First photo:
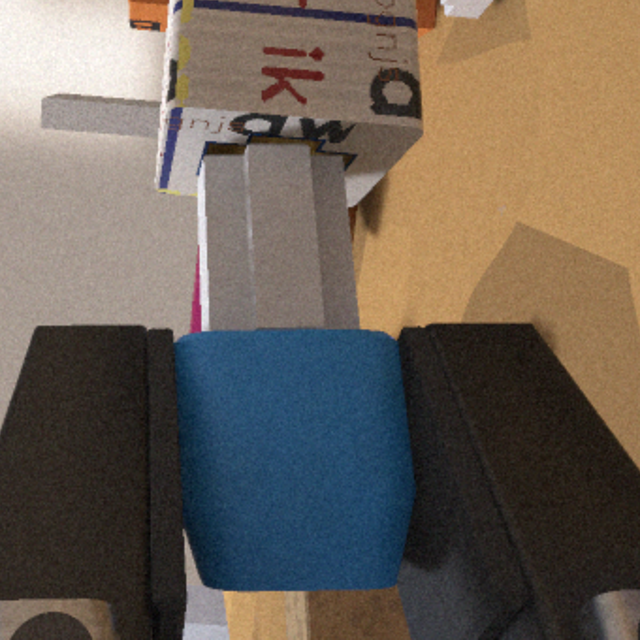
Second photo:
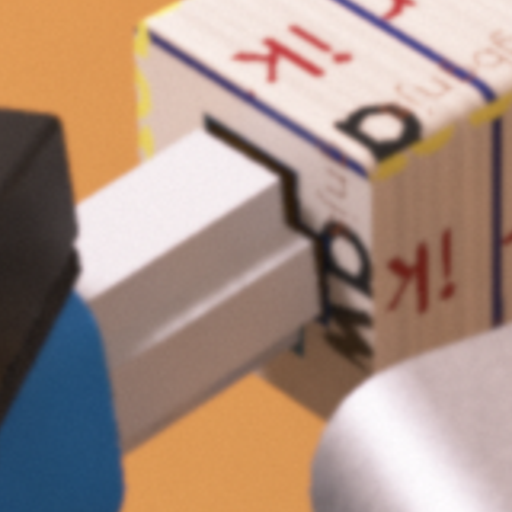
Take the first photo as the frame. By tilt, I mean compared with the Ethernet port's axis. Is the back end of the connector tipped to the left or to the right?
right

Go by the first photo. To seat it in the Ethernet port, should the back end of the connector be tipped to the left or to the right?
left

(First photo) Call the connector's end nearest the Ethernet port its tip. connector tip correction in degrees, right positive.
5

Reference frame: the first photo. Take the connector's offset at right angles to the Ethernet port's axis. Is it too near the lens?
Yes

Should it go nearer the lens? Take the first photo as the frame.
No

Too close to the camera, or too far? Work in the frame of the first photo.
Too close.
